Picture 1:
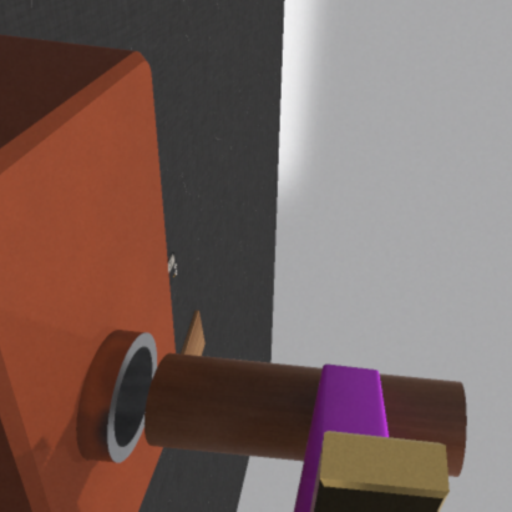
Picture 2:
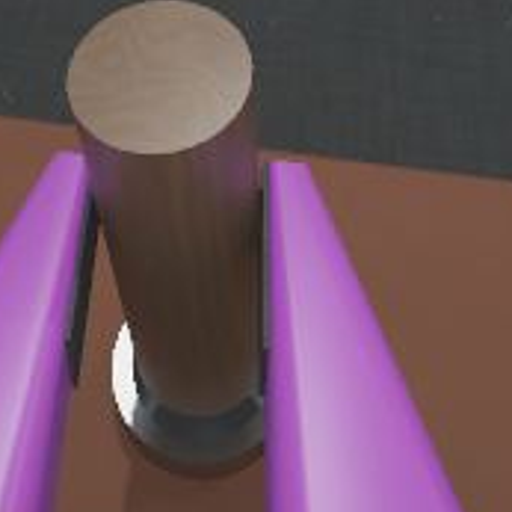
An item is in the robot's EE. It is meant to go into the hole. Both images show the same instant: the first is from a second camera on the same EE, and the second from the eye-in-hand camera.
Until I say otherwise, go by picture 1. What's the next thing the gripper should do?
Swing the item's tail end 3° away from the camera, pivoting on its tip. Then slide it straight in.
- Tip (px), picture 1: [162, 398]
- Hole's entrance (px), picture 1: [134, 395]
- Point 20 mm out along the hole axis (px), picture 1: [219, 404]
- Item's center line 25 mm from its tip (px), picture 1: [267, 408]
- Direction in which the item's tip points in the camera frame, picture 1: [-1.00, -0.09, 0.02]
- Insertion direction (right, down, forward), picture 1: [-0.99, -0.11, -0.03]
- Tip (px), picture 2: [201, 344]
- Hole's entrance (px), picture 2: [203, 362]
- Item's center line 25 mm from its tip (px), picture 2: [189, 266]
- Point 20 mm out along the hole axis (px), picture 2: [199, 302]
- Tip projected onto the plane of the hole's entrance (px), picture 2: [203, 363]
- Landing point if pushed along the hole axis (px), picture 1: [134, 395]
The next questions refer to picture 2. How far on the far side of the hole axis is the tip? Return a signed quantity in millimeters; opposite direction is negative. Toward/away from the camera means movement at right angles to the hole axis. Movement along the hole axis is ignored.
0
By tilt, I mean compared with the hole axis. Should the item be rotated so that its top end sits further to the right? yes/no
yes
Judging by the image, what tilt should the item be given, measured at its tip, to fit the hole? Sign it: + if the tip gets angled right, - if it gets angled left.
-2°
